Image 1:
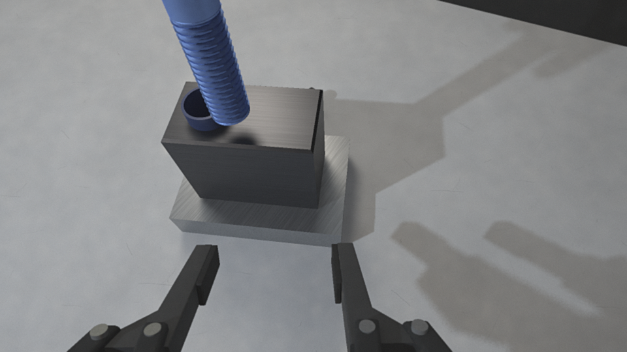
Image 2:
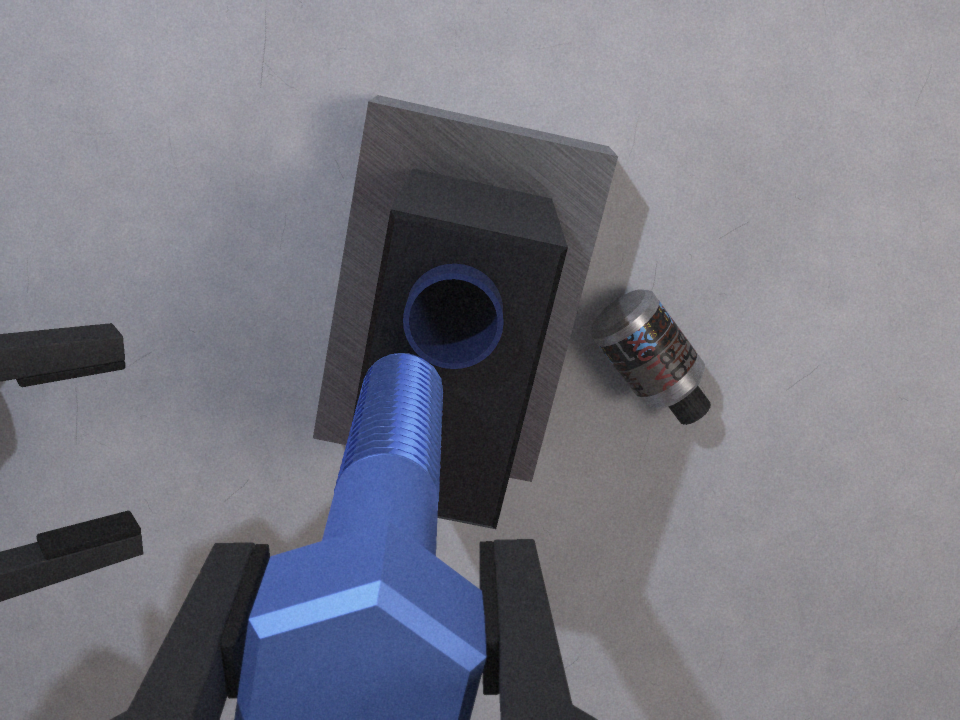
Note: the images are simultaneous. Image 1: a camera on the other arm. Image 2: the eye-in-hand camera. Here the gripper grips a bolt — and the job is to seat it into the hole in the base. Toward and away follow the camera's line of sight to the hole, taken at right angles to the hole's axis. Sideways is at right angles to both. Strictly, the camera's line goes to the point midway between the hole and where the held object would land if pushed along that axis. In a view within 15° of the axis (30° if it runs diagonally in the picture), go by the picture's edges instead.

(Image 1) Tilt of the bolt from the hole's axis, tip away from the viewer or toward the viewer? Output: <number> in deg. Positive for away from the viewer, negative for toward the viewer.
-2.0

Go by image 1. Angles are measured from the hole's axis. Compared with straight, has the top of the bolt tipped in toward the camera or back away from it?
It has tipped 2.0 degrees back away from the camera.

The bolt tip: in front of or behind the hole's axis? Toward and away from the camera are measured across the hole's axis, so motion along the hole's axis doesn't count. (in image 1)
In front

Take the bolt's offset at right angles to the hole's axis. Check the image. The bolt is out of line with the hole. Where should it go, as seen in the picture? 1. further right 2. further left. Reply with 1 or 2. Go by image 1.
2

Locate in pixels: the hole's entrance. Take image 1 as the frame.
(203, 101)

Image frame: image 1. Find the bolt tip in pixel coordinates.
(231, 111)

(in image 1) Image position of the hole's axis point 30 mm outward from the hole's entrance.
(183, 56)

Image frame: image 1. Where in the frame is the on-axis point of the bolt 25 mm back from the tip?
(217, 72)

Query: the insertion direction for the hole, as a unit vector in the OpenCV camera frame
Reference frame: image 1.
[0.05, 0.51, 0.86]

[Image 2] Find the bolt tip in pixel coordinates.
(402, 389)

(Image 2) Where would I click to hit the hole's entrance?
(453, 322)

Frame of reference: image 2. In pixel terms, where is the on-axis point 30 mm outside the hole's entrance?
(447, 366)

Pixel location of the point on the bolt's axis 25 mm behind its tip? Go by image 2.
(396, 432)

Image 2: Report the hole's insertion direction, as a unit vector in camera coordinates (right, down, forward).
[0.02, -0.36, 0.93]

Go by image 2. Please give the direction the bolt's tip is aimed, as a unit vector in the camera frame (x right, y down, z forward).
[-0.02, -0.35, 0.93]

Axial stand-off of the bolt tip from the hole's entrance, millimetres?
4.3 mm

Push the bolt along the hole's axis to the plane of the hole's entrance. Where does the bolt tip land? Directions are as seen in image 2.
(404, 382)

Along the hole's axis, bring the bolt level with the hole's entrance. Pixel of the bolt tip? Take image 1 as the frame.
(233, 117)
